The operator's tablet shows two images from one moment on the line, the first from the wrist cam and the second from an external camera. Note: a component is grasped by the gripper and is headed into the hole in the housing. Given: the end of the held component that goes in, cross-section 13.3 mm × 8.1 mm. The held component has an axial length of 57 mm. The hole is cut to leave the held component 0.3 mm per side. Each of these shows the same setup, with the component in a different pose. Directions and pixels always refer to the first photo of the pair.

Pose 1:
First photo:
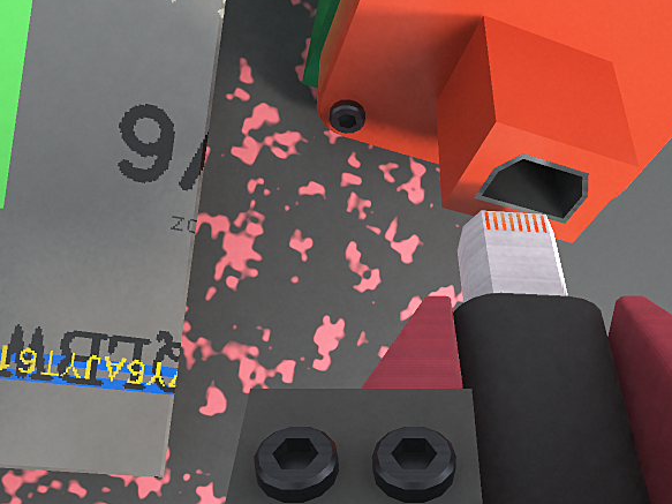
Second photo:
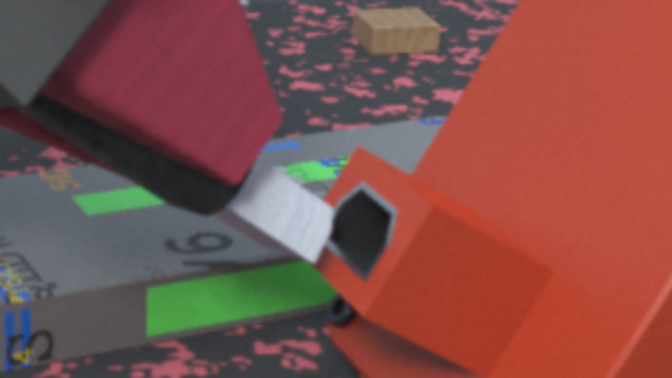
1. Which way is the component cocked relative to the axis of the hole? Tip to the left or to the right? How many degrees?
2 degrees left
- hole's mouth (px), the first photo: (537, 188)
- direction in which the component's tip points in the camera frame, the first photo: [-0.04, -0.78, 0.62]
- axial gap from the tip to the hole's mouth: 6 mm

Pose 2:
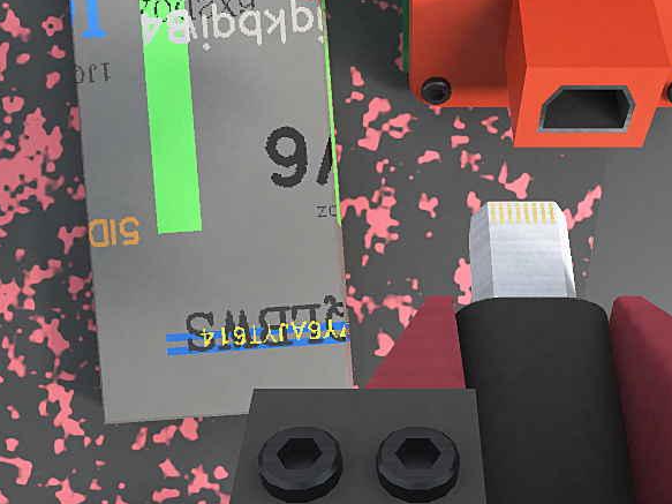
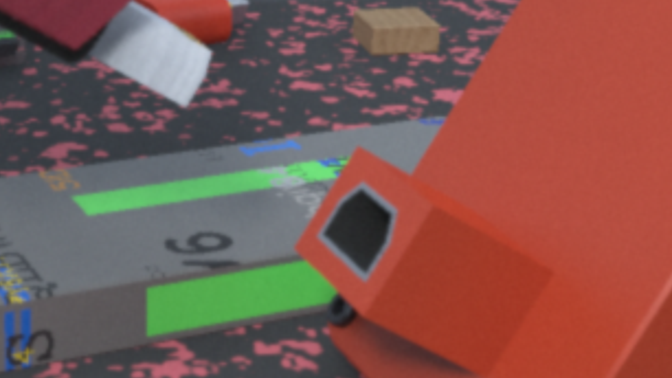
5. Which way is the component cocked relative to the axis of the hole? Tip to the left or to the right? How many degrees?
0 degrees
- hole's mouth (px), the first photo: (587, 109)
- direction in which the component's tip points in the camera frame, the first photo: [0.00, -0.86, 0.51]
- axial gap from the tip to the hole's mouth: 28 mm

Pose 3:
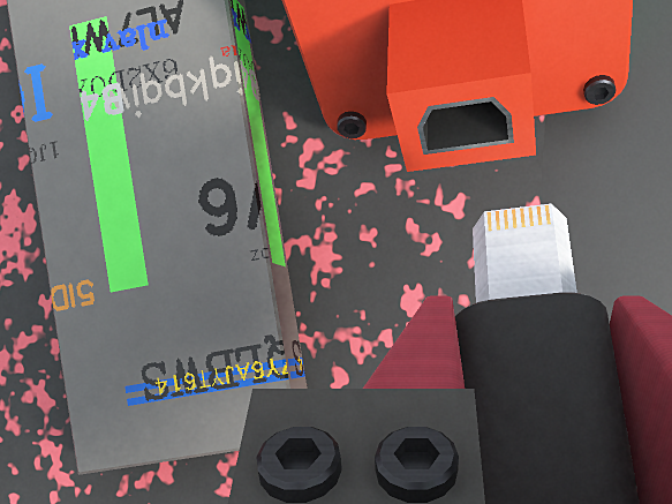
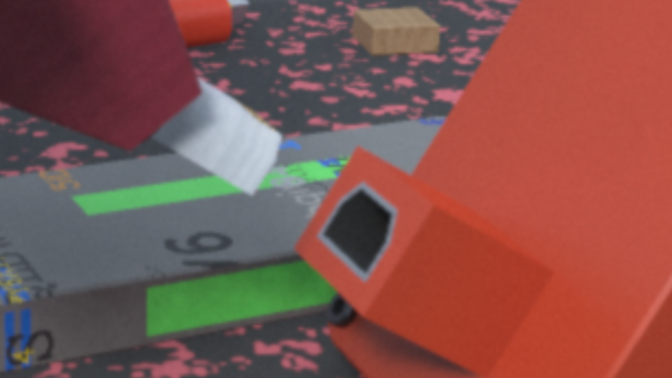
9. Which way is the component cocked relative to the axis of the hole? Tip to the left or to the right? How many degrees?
0 degrees
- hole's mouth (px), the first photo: (464, 125)
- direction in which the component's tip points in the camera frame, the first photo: [0.01, -0.82, 0.57]
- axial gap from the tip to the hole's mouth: 25 mm

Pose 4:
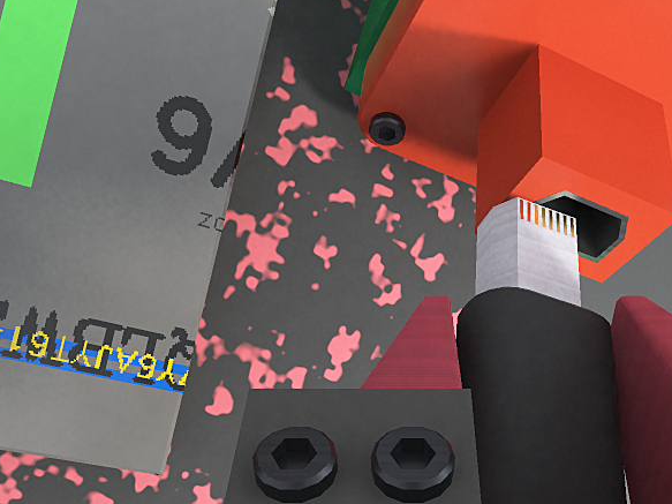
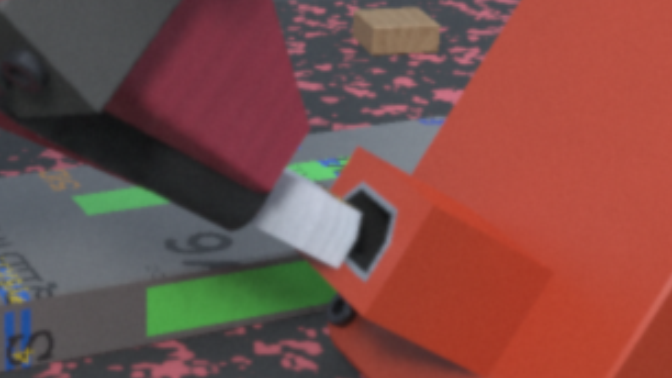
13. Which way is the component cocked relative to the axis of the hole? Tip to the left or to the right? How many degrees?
0 degrees
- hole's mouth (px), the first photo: (574, 225)
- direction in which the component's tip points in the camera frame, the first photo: [0.07, -0.83, 0.55]
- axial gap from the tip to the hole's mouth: 0 mm
